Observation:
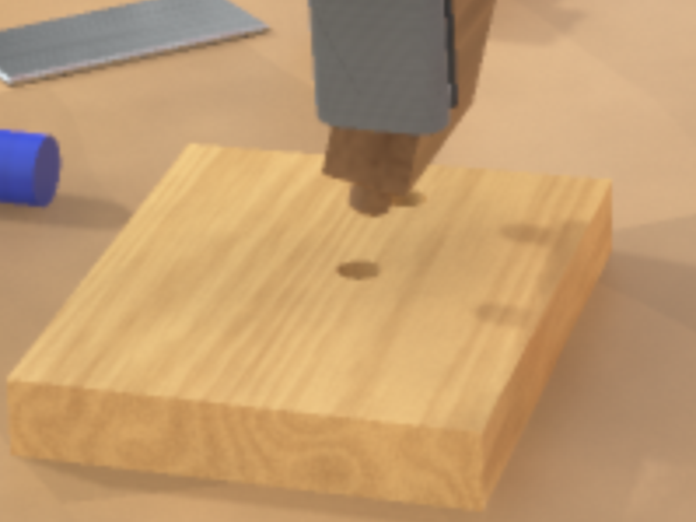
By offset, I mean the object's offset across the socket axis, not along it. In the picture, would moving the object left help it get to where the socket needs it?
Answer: Yes
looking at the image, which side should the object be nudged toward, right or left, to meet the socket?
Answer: left
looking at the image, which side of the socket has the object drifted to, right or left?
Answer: right
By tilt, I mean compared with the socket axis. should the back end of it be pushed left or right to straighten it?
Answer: left
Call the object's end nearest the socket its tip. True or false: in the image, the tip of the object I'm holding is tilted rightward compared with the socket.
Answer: False
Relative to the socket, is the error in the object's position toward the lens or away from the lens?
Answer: Toward the lens
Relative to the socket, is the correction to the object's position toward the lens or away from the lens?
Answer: Away from the lens
